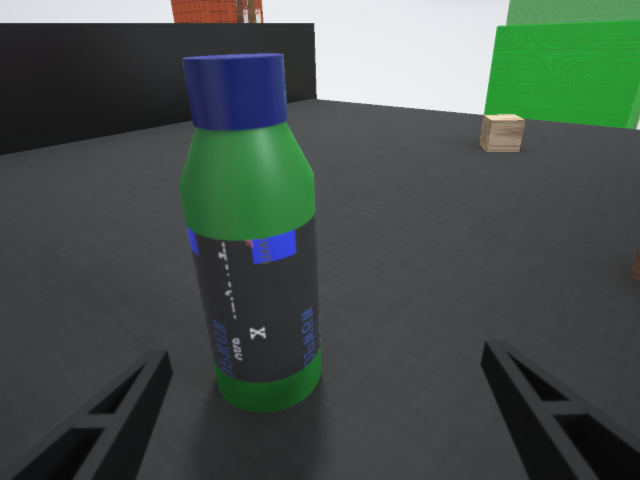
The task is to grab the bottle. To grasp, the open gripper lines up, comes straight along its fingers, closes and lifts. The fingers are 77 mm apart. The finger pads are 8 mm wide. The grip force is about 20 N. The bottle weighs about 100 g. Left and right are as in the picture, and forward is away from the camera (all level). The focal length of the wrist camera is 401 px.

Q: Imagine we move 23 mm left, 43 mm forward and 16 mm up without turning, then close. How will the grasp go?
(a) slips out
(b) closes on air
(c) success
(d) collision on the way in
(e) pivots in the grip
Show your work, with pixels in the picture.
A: Open fingertips: (135, 229) and (371, 222)
Their height above the table: 68 mm
Way in: clear.
The fingers overlap it by 16 mm from their tips.
Width at the pads: 40 mm
Once gripped, the pads press on it about 15° from head-on.
Weight: about 100 g
Center of mass: (257, 260)
The pads can hold that.
Answer: c
